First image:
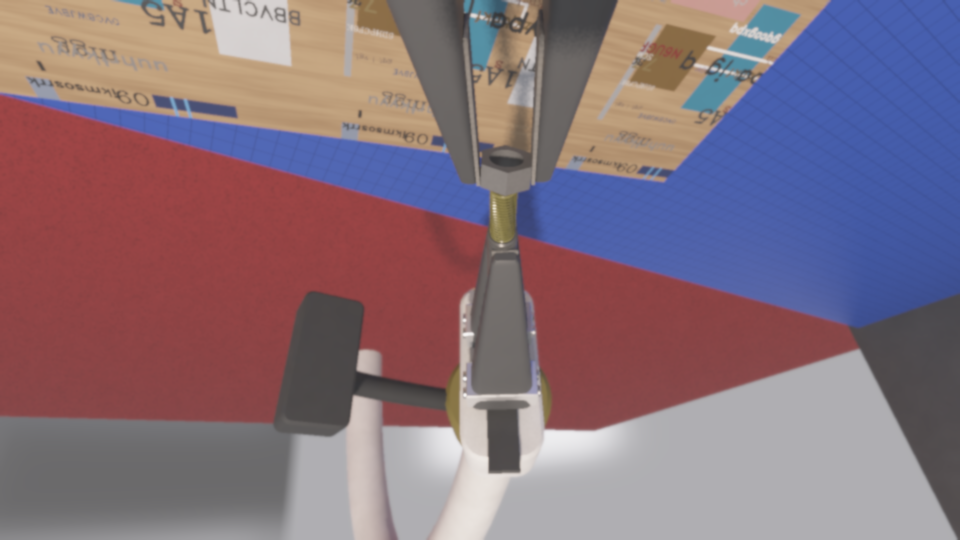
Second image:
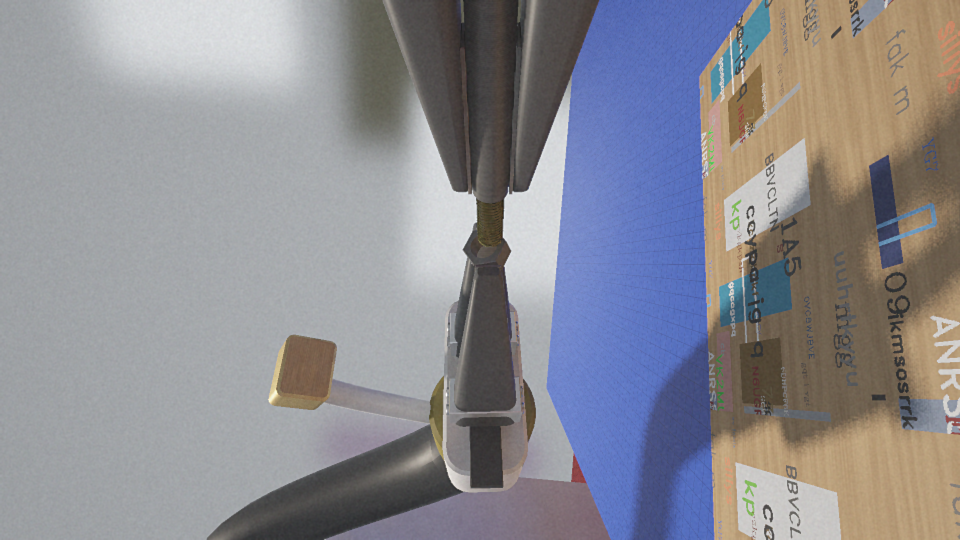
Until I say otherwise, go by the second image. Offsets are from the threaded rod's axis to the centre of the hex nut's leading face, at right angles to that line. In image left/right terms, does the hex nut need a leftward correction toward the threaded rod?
No

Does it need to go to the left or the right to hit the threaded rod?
right

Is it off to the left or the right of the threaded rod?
left

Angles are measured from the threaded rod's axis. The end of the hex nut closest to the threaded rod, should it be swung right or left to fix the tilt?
It should be swung right.

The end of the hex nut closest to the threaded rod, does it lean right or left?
It leans left.

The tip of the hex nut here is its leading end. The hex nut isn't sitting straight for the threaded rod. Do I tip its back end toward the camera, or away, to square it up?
Toward

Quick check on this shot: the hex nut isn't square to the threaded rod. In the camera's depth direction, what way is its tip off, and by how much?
Toward the camera, 5°
